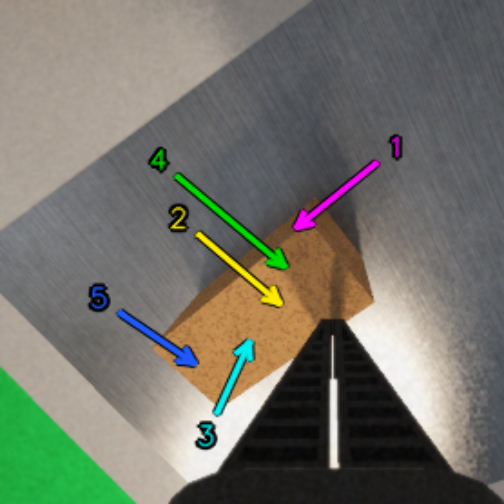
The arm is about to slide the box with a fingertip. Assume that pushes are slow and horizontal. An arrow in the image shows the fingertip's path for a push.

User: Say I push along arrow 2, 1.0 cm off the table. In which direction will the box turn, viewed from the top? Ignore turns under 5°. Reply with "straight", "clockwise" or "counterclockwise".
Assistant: counterclockwise
